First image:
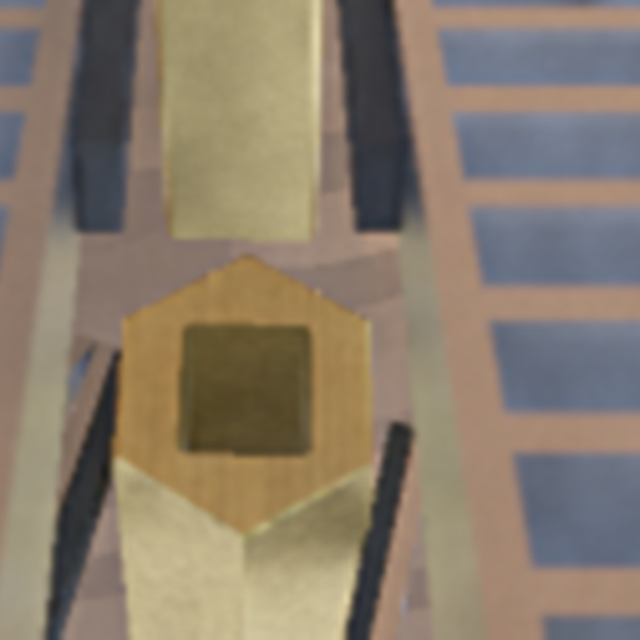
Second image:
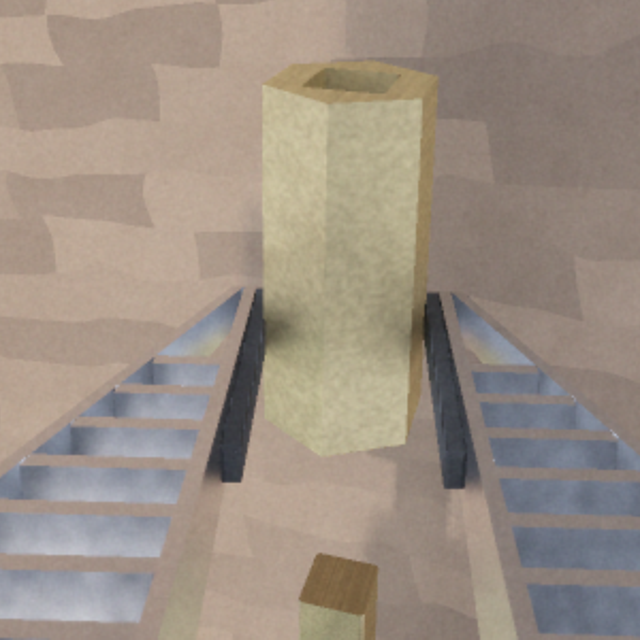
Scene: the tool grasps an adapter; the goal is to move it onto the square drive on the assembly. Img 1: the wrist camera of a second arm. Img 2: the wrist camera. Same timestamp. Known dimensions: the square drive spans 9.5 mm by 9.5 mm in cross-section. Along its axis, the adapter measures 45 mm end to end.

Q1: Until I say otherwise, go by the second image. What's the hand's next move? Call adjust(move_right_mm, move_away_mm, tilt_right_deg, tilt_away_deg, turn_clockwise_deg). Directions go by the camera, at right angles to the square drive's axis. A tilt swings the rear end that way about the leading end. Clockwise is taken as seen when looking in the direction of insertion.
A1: adjust(0.0, -0.1, 0, 0, 0)
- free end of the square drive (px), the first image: (242, 171)
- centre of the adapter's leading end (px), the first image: (245, 388)
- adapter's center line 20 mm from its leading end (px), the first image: (246, 511)
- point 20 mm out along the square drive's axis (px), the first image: (244, 327)
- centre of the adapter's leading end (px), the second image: (344, 408)
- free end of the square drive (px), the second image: (339, 583)
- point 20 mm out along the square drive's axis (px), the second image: (342, 465)
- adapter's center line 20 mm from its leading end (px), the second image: (347, 272)
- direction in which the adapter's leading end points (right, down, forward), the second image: [-0.02, 0.95, 0.30]
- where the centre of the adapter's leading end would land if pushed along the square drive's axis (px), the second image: (339, 582)
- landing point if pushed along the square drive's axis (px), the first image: (242, 170)
